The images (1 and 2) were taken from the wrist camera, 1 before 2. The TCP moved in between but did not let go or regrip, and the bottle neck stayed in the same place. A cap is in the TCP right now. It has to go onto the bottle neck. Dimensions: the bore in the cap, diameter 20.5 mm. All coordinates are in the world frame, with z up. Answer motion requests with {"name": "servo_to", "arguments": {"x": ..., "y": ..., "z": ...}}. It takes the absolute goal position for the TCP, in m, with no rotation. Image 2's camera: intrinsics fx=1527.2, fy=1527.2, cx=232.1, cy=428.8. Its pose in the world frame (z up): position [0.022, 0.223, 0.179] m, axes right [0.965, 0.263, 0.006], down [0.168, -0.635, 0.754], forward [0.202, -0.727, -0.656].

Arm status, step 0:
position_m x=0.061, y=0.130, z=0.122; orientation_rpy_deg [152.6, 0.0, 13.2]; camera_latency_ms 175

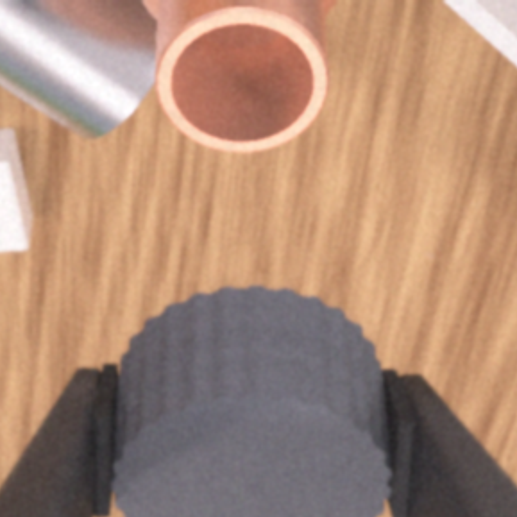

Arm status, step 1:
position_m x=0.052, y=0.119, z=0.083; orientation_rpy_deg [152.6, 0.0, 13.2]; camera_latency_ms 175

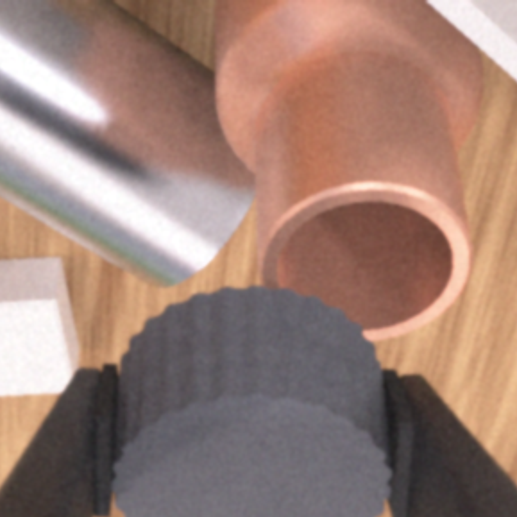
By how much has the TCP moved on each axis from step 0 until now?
x=-0.009, y=-0.011, z=-0.039
